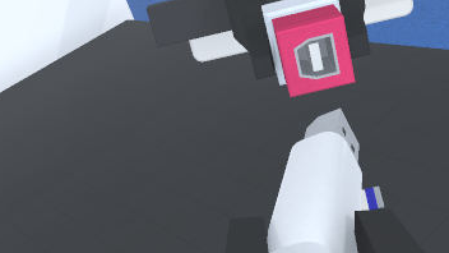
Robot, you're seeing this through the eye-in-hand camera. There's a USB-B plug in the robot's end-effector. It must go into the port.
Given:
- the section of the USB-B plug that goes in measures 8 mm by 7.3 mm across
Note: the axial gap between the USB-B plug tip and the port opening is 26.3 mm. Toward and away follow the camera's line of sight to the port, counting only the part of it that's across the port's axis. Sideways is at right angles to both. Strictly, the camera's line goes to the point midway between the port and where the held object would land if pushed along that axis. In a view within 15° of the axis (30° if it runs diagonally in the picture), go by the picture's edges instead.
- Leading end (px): (331, 132)
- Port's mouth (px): (316, 58)
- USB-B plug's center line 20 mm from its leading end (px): (322, 188)
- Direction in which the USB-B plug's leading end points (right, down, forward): [0.25, -0.40, 0.88]
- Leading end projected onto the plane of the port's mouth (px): (311, 85)

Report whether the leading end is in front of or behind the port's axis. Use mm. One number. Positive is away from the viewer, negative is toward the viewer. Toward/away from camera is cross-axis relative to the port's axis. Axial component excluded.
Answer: 5.4

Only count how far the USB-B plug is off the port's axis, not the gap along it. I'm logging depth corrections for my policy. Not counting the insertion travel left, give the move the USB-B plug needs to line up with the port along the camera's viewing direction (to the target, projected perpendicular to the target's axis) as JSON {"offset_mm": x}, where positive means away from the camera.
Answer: {"offset_mm": -5.4}

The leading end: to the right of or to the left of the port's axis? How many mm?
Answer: Left, 3.5 mm

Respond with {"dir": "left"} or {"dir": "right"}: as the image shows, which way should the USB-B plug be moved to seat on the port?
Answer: {"dir": "right"}

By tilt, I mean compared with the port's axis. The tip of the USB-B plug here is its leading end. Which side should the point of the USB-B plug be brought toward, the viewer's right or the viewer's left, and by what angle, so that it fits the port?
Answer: The viewer's left, 13°

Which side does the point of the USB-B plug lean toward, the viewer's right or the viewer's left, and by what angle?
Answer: The viewer's right, 13°

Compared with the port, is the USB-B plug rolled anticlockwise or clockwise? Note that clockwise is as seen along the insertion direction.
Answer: Anticlockwise
